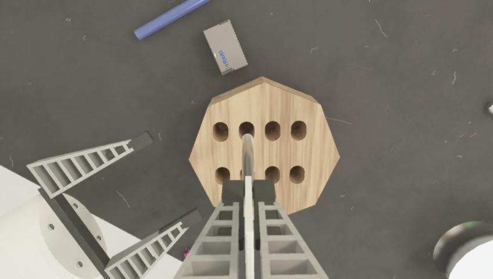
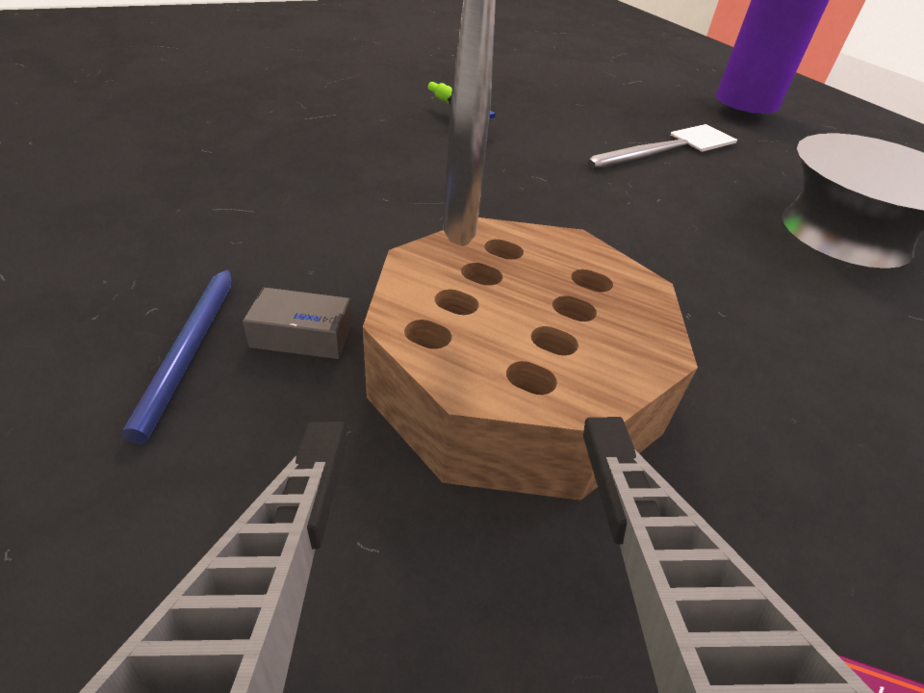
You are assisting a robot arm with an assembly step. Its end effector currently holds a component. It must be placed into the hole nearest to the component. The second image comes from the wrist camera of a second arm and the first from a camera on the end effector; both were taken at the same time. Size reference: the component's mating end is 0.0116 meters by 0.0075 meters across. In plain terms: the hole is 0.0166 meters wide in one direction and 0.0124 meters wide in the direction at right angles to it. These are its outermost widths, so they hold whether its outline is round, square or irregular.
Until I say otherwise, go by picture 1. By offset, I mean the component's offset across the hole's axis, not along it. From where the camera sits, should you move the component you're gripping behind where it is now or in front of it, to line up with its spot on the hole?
Behind
